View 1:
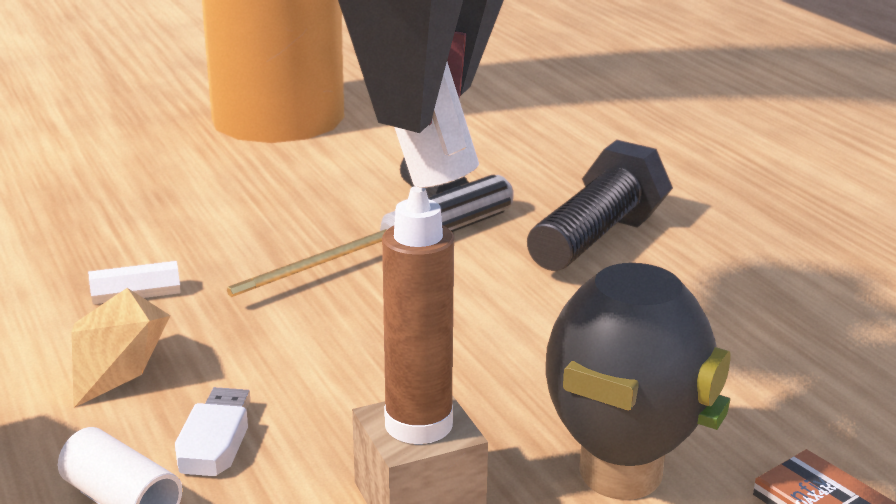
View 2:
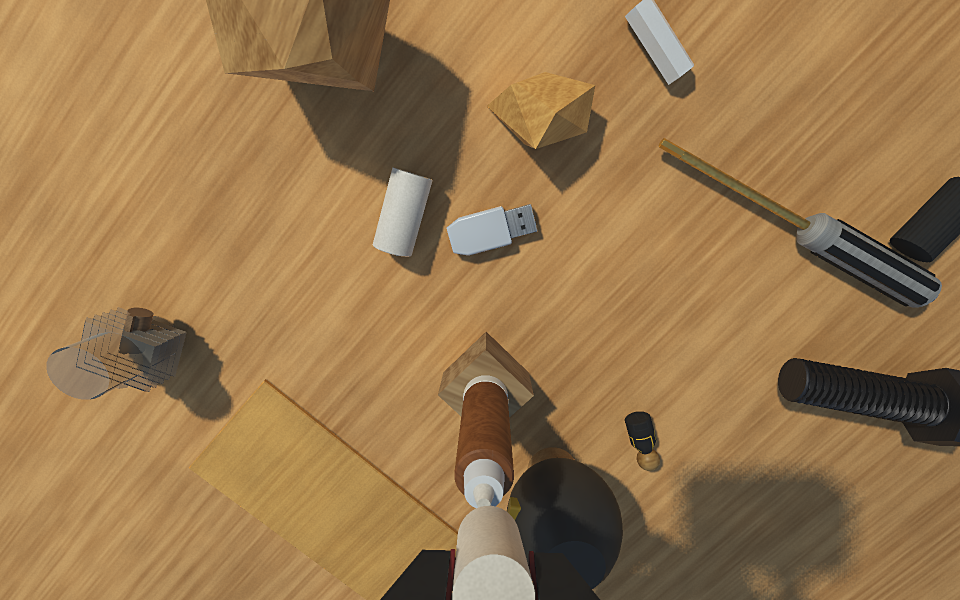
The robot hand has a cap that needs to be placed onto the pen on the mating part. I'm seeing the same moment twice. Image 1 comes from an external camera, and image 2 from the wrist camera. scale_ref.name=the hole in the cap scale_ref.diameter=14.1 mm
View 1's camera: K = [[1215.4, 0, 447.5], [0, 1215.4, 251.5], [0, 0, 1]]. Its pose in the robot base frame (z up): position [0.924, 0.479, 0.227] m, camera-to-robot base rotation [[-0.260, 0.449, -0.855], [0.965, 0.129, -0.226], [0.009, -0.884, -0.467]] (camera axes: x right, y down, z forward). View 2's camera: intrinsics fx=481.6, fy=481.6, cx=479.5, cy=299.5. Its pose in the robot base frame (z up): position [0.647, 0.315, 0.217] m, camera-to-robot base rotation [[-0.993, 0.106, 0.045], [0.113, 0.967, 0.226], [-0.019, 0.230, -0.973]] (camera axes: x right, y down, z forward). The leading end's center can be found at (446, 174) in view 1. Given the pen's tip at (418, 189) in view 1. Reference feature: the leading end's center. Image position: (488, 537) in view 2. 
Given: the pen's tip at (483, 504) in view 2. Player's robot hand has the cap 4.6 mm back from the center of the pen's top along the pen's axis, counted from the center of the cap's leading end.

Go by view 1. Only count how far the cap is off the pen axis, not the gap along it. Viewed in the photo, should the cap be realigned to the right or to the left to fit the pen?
Left
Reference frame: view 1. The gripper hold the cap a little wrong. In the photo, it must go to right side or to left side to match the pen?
Left side
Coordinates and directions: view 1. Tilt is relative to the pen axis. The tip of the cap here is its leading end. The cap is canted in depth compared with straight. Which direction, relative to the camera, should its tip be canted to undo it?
Away from the camera
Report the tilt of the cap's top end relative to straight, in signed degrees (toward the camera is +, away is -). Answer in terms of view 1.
-9.7°
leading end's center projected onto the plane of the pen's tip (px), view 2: (488, 526)
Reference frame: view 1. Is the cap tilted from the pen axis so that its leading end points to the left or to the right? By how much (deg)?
17.8 degrees right
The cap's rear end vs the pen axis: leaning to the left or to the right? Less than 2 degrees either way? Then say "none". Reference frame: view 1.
left
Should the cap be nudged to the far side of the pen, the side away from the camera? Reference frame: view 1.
Yes
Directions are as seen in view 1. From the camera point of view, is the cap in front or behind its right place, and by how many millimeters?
In front, 1.3 mm
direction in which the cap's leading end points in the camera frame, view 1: [0.30, 0.91, 0.30]
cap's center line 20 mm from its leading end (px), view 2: (491, 569)
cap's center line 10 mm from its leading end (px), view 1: (434, 136)
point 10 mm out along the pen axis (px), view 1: (418, 152)
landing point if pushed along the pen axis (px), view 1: (446, 191)
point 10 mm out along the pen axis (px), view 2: (483, 529)
